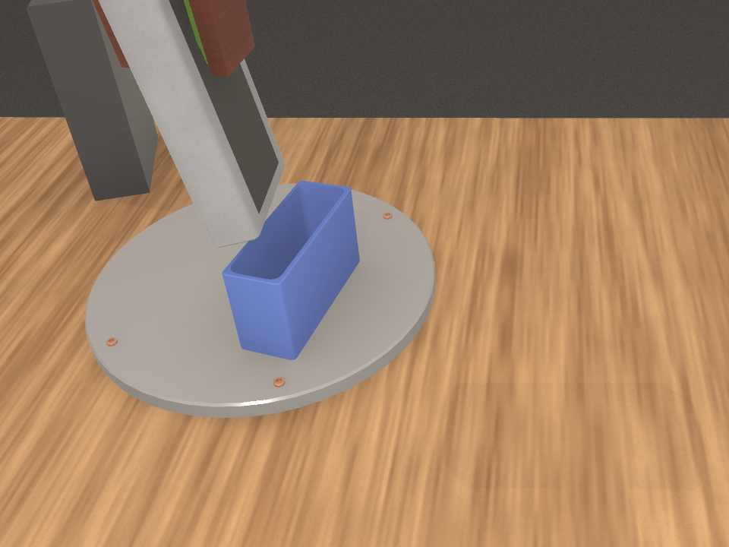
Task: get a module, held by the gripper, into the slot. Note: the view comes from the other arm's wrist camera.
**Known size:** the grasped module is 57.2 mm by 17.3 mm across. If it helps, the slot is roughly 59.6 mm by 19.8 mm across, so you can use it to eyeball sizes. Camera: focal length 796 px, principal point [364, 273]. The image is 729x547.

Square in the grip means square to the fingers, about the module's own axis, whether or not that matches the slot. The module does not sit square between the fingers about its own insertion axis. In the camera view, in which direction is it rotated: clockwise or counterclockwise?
Counterclockwise

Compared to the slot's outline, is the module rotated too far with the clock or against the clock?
against

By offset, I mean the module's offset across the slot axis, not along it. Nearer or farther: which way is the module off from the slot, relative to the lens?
Farther

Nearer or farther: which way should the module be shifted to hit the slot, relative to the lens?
Nearer

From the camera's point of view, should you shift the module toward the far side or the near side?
The near side

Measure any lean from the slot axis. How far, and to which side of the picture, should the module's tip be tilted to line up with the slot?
10° to the left

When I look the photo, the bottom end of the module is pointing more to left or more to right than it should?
right

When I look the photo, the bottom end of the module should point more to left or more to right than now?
left

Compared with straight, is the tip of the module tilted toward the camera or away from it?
The tip is tilted 7° toward the camera.

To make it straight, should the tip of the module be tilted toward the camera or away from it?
The tip should be tilted 7° away from the camera.

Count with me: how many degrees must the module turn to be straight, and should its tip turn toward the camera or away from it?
7 degrees, away from the camera.

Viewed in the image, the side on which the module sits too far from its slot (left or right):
Left

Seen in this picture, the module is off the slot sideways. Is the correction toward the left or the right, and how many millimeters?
Toward the right, 12 mm

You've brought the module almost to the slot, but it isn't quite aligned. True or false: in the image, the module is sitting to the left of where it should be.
True
